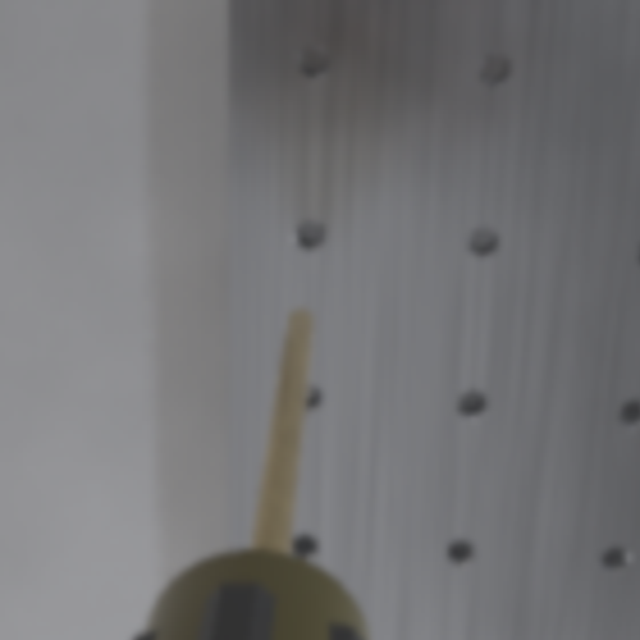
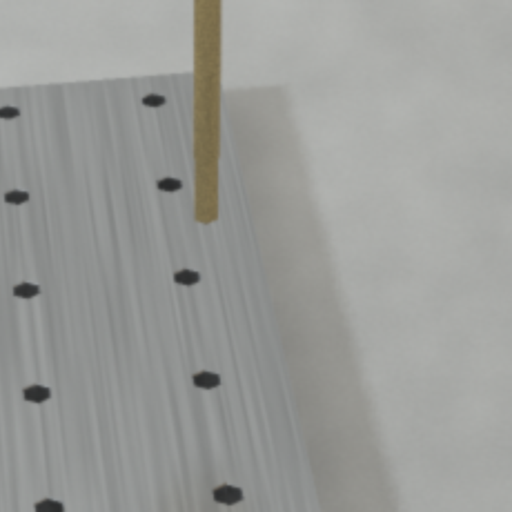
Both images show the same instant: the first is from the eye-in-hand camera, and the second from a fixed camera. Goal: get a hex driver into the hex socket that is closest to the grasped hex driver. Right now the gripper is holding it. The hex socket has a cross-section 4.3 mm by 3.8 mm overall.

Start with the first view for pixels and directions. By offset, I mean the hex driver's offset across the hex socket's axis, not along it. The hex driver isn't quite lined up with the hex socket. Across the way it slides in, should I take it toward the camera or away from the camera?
toward
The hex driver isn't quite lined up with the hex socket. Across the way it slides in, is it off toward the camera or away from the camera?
away
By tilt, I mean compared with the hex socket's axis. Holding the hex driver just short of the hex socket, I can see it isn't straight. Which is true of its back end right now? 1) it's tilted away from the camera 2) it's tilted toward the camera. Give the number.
2
